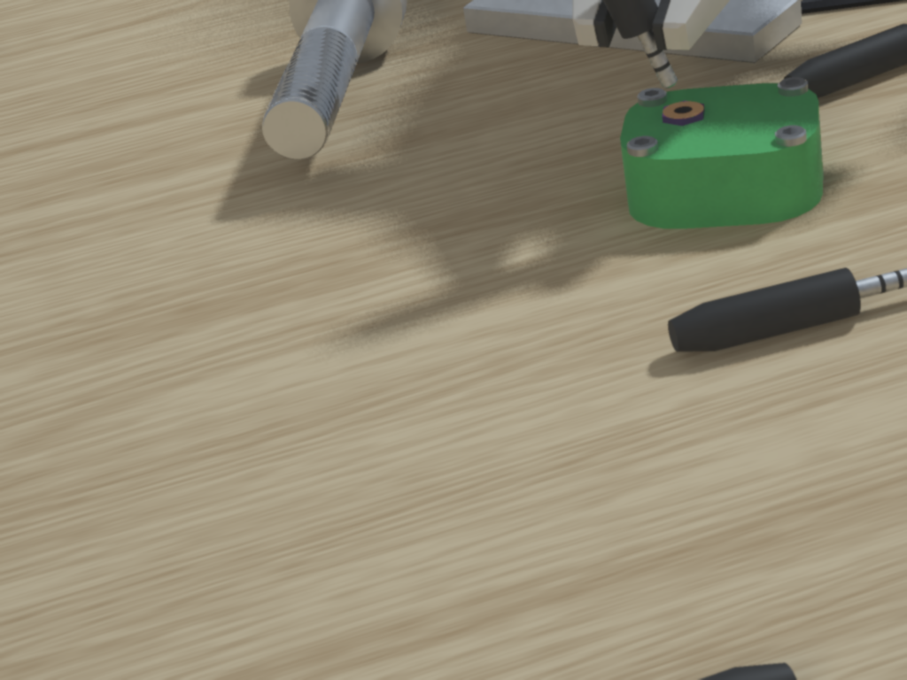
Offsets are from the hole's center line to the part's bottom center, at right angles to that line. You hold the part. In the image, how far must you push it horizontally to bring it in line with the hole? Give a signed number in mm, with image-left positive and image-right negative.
-2.0 mm

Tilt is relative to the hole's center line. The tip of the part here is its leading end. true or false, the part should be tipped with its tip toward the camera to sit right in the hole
false

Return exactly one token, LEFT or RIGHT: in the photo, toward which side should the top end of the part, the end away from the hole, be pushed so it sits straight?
RIGHT

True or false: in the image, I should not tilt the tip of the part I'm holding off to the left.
False

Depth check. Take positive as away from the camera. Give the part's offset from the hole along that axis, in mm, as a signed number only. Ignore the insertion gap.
-9.4

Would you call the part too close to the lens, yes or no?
Yes
